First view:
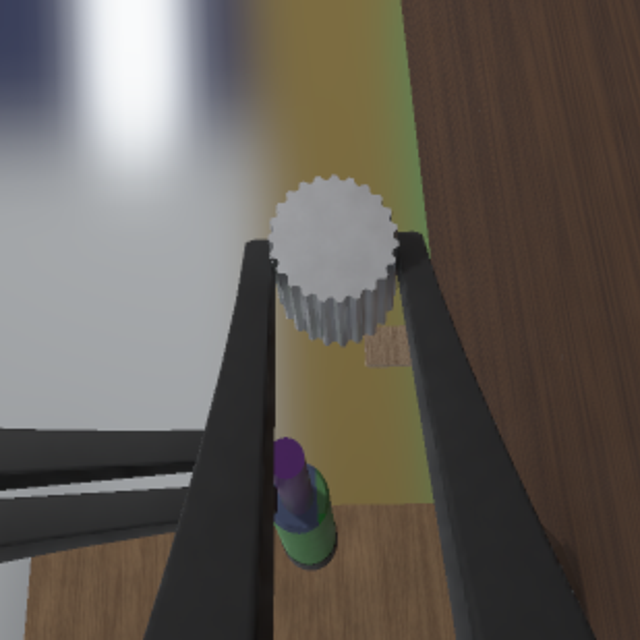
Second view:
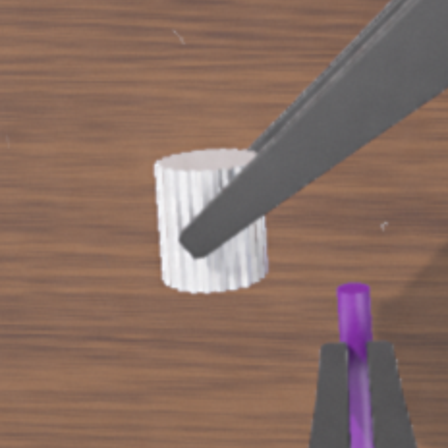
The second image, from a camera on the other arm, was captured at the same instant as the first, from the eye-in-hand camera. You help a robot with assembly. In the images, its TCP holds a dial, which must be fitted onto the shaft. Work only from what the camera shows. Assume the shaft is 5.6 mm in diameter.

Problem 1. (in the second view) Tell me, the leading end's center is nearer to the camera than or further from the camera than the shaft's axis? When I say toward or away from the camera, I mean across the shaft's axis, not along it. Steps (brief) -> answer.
Leading end at [215, 274], shaft at [353, 288]
Gap along the axis ≈ 0.2 mm
Pushed straight on, it lands at [215, 275]
Its miss has a component of 21.5 px further from the camera
Scale that way ≈ 1.89 px/mm
Offset = 21.5 / 1.89 = 11.4 mm
Answer: further
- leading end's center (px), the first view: [336, 285]
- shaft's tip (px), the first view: [285, 457]
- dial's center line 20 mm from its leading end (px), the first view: [332, 239]
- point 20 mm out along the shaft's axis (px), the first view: [276, 426]
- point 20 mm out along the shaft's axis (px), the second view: [346, 173]
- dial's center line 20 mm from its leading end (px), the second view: [208, 166]
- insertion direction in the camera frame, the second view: [0.06, 0.99, 0.08]
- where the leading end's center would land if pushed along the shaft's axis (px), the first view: [336, 285]
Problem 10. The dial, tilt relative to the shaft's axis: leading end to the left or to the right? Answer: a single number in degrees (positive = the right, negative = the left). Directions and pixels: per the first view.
0
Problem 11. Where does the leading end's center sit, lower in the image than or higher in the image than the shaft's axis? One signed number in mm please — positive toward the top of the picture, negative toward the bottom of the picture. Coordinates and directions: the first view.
25.0
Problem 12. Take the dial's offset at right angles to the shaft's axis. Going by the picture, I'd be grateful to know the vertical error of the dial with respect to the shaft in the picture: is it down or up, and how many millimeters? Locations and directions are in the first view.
Up, 25.0 mm
